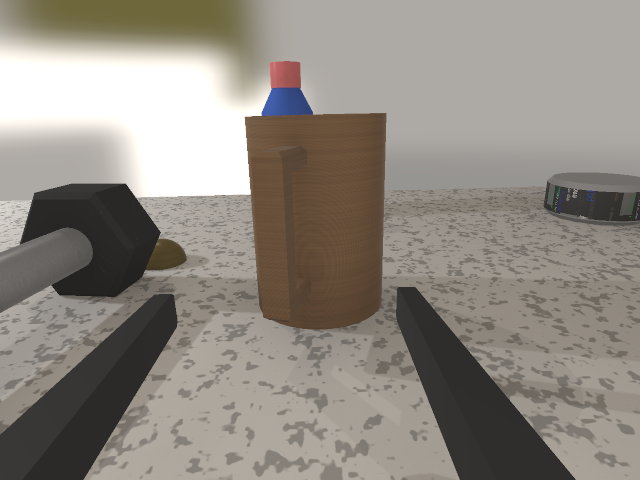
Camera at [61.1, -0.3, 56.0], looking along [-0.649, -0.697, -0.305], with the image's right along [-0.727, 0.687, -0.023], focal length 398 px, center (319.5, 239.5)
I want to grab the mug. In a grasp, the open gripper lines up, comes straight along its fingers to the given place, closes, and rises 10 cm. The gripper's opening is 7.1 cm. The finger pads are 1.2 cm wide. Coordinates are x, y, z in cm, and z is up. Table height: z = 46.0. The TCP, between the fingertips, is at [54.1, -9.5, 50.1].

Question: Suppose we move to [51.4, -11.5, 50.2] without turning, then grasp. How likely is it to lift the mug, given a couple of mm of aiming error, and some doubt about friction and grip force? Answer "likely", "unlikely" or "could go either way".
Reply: could go either way

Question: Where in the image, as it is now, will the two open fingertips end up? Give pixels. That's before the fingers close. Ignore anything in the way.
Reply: [217, 266] and [395, 260]

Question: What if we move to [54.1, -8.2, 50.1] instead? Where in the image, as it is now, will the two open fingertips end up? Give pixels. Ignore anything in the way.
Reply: [195, 323] and [432, 316]

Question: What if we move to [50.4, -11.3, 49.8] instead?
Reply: [243, 271] and [414, 266]

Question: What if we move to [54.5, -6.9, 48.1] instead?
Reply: [211, 406] and [459, 398]
